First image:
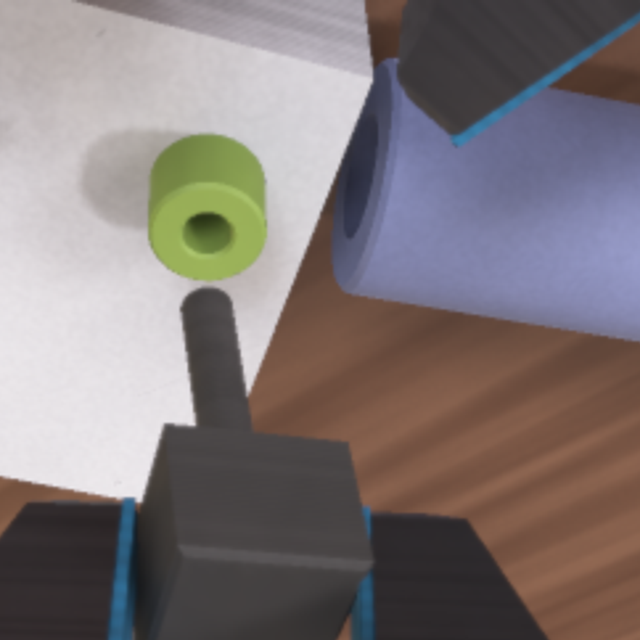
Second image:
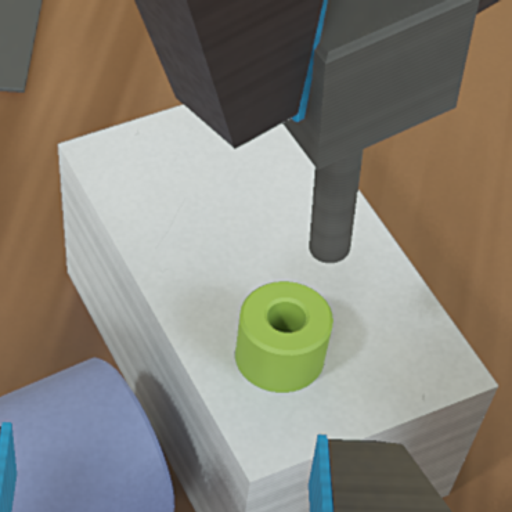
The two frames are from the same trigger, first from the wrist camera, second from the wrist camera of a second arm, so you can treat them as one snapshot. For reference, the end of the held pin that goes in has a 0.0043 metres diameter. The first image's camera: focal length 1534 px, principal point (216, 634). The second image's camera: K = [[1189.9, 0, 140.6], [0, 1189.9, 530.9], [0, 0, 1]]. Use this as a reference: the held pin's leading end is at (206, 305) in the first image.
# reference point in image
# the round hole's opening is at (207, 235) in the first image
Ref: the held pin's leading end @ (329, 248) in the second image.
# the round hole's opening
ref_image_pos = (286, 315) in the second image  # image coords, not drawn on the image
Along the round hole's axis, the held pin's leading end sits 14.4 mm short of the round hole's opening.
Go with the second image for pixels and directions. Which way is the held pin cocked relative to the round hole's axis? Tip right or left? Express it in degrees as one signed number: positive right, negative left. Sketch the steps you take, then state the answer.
Tip at (329, 248)
20 mm back along its center line: (344, 100)
If it were straight, that would be at (362, 90)
The difference has a component of 15.7 px left
At about 11.63 px/mm, that's 15.7 / 11.63 = 1.3 mm
Its tail end leans asin(1.3 / 20) = 4° that way, so its tip points right
Answer: 4

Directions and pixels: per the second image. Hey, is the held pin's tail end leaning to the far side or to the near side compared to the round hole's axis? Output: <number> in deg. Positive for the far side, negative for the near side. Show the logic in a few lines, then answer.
Tip at (329, 248)
20 mm back along its center line: (344, 100)
If it were straight, that would be at (362, 90)
The difference has a component of 11.4 px to the near side
At about 8.09 px/mm, that's 11.4 / 8.09 = 1.4 mm
Its tail end leans asin(1.4 / 20) = 4° that way, so its tip points to the far side
Answer: -4

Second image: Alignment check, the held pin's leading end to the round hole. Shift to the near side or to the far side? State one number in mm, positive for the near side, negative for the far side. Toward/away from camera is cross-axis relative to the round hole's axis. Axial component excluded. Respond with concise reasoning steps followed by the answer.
The second image: tip at (329, 248), round hole at (286, 315)
The first image: tip at (206, 305), round hole at (207, 235)
Let g be the gap along the axis, d the offset away from the second image's camera, and s the offset to the right in the second image
s ≈ 3.1 mm
In the second image it looks 7.2 mm out along the axis: 0.63 g + 0.77 d - 0.01 s = 7.2
In the first image it looks -0.1 mm across the axis (right is positive): -0.78 d - 0.62 s = -0.1
Solving: g = 14.3 mm, d = -2.3 mm
Answer: -2.3
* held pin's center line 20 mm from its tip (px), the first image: (232, 483)
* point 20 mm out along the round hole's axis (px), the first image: (206, 388)
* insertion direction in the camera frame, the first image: [0.00, -0.78, 0.62]
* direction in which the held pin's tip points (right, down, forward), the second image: [0.08, 0.43, 0.90]
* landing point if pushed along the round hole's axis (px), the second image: (311, 336)
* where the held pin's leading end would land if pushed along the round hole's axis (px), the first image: (206, 198)

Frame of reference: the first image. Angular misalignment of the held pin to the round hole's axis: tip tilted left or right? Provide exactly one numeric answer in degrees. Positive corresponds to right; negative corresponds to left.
-6

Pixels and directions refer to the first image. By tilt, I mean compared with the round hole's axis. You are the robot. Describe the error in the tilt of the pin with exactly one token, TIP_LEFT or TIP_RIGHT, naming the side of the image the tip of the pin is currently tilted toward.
TIP_LEFT
